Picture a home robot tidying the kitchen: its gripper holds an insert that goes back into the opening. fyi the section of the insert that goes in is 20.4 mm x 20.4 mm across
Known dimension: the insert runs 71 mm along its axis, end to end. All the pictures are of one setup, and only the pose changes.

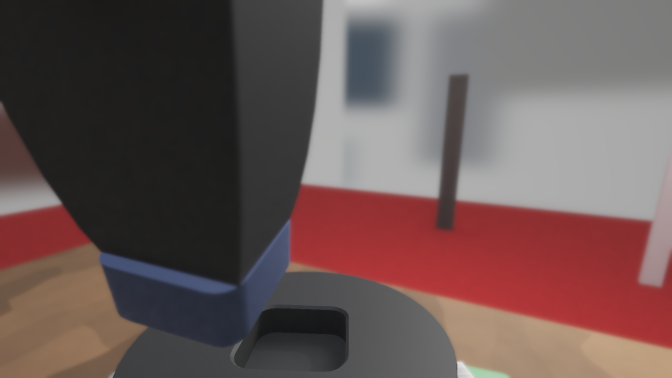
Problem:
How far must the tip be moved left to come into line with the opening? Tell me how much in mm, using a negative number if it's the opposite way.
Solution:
-14.6
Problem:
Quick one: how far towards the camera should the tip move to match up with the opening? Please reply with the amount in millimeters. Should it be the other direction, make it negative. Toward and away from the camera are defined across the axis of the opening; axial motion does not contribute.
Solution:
-10.8

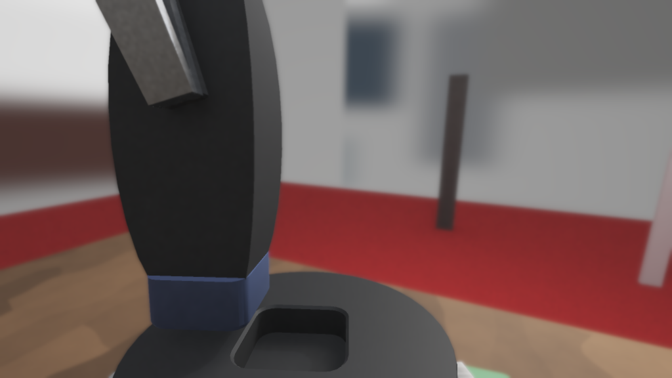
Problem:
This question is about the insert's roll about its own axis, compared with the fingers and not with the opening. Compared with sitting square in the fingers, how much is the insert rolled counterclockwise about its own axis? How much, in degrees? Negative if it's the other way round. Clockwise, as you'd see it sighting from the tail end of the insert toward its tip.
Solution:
0
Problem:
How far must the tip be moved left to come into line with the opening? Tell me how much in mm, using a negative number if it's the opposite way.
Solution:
-16.9
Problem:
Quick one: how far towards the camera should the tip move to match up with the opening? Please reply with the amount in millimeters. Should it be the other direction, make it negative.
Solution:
+8.2
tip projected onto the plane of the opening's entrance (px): [217, 322]

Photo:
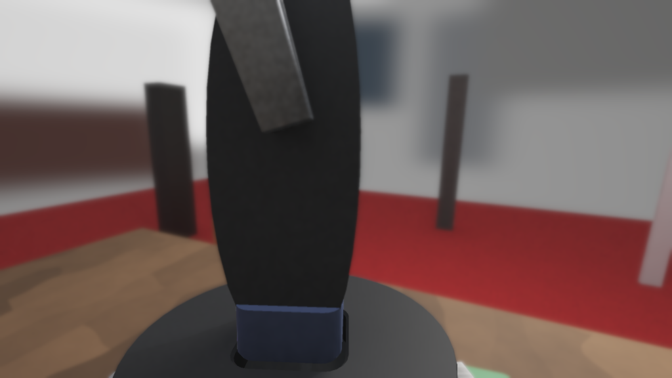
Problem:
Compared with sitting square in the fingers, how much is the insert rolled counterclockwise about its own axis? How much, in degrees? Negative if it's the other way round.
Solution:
0
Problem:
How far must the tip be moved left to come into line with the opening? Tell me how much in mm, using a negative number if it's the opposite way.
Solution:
0.0
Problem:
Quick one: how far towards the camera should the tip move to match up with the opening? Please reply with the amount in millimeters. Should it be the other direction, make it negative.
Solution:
0.0
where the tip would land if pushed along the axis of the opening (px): [295, 332]

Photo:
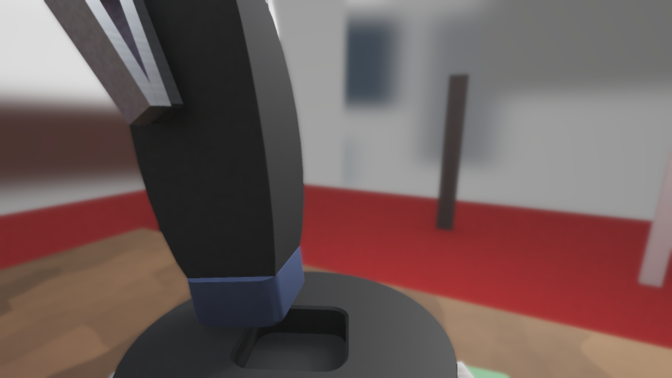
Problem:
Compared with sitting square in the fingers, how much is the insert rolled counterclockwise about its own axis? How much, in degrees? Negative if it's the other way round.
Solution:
+19
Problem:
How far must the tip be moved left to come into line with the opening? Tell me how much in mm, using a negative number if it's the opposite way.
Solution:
-8.9
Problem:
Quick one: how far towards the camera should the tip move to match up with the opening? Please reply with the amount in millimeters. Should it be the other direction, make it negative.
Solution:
+8.2
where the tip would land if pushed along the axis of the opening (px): [255, 316]

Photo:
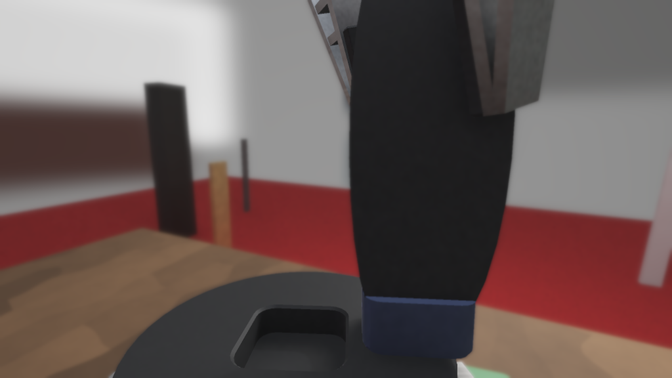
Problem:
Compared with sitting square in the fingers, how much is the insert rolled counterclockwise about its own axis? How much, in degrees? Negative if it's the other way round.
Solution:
-30
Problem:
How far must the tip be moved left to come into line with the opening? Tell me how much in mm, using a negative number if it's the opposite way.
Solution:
+24.5
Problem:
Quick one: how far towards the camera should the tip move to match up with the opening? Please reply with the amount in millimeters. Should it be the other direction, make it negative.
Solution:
-0.2
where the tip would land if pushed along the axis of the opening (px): [409, 338]

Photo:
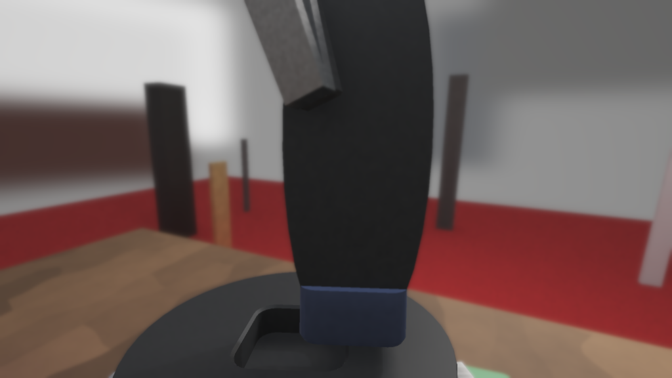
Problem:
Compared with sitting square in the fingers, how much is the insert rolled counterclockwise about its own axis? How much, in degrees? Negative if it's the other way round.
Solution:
+30
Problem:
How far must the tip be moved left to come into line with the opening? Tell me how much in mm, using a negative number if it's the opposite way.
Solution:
+12.1
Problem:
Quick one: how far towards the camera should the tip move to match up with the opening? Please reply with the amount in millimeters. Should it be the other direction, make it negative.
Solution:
-1.1
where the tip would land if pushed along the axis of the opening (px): [351, 334]

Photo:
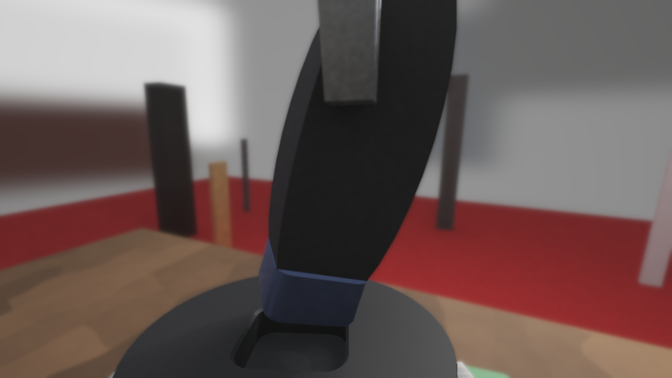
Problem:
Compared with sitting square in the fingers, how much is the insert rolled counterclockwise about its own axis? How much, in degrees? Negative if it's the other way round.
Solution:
+31
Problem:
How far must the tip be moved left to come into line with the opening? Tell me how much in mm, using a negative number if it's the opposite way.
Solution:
+1.5
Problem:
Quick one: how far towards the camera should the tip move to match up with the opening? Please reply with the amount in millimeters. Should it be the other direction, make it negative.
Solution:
+5.0
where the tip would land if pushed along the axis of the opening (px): [302, 319]

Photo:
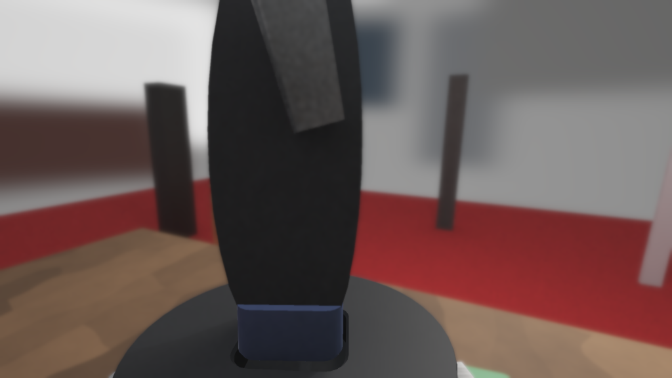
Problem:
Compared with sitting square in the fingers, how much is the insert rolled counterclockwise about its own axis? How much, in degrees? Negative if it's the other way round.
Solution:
-15
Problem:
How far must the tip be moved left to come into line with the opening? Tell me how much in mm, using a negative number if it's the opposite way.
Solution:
0.0
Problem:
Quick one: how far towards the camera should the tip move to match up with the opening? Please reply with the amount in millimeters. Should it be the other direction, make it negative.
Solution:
+0.4
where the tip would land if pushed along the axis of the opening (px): [295, 331]
